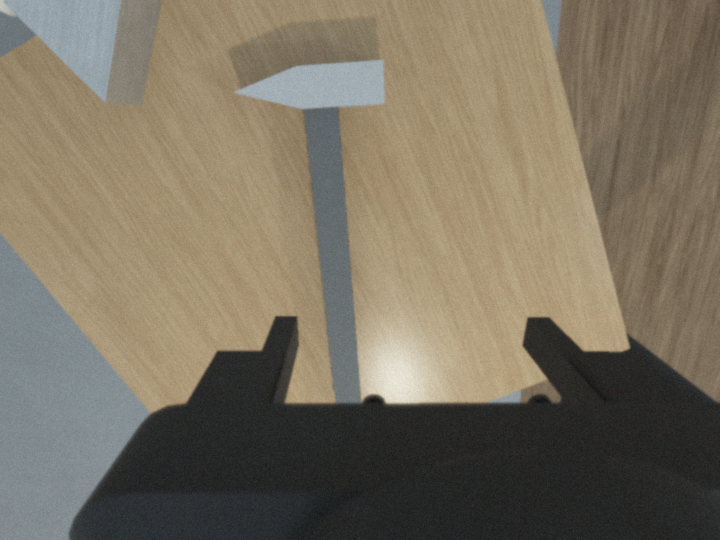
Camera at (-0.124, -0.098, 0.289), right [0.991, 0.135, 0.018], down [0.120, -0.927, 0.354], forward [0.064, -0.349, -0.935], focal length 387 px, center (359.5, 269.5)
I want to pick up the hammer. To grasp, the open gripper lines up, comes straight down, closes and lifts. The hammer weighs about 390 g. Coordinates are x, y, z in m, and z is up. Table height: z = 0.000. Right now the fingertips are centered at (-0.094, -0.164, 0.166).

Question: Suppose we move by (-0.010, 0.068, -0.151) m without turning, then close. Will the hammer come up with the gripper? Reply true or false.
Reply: false

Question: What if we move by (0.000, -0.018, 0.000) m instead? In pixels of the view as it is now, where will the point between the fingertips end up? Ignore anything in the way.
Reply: (403, 369)

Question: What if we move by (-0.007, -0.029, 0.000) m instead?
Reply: (379, 392)

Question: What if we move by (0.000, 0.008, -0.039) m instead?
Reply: (402, 269)

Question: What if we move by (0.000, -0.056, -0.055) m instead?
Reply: (378, 368)

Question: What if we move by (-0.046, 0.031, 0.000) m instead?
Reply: (289, 228)

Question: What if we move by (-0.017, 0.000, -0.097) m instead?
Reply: (359, 244)

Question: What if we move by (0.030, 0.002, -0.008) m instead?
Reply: (486, 323)

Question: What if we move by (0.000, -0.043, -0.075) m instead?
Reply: (379, 330)
